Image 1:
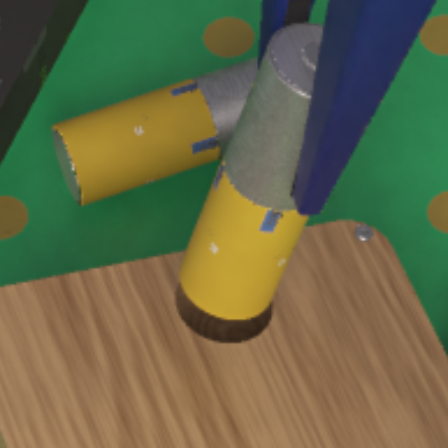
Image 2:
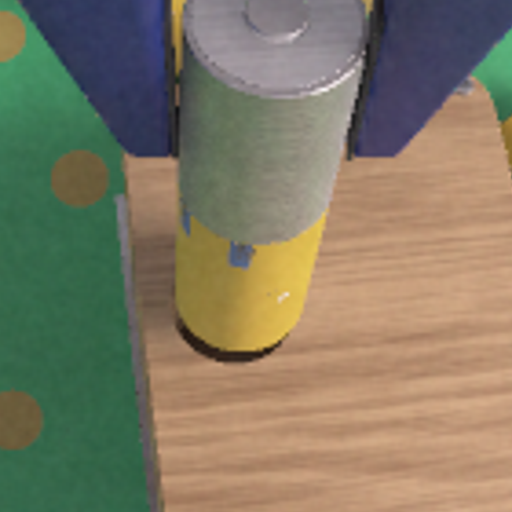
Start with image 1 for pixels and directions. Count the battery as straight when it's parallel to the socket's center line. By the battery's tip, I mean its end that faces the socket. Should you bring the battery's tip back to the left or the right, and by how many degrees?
The right, 5°
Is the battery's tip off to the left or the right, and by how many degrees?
The left, 5°
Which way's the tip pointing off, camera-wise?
Toward the camera.
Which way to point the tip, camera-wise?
Away from the camera.
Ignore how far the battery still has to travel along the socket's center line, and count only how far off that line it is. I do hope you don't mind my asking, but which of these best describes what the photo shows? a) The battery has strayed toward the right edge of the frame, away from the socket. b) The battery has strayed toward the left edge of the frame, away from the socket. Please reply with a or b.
b
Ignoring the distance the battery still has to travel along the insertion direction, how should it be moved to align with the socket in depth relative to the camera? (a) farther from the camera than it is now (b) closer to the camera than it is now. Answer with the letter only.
a
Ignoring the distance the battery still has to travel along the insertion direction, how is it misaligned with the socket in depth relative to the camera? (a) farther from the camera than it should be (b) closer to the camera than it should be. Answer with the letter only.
b
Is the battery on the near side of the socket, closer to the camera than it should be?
Yes
